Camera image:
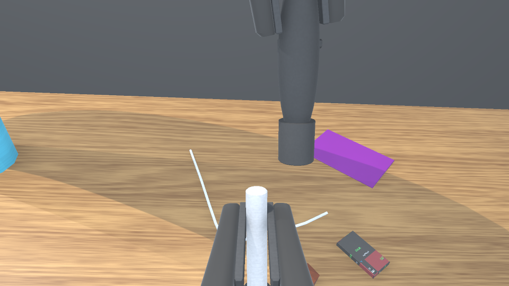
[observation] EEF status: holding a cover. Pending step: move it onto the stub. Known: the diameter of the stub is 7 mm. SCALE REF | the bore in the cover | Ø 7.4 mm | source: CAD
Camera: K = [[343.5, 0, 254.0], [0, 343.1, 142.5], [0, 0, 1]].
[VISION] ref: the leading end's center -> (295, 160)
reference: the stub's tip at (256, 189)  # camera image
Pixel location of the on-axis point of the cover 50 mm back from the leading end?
(299, 20)
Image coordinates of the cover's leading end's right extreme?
(313, 160)
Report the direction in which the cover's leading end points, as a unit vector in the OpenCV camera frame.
[0.01, 0.96, 0.28]
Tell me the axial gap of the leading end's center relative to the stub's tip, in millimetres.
3 mm
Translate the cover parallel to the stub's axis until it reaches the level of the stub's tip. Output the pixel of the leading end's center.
(295, 167)
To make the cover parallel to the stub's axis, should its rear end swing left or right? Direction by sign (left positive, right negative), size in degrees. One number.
0
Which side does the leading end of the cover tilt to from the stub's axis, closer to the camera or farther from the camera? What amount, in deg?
Farther, 1°
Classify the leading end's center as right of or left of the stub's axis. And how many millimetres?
Right, 14 mm
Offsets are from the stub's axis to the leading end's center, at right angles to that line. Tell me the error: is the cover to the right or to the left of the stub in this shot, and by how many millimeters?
To the right, 14 millimeters
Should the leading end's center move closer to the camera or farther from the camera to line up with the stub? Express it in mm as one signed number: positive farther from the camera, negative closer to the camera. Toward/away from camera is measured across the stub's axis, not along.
-22
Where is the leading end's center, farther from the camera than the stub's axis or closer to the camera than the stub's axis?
Farther
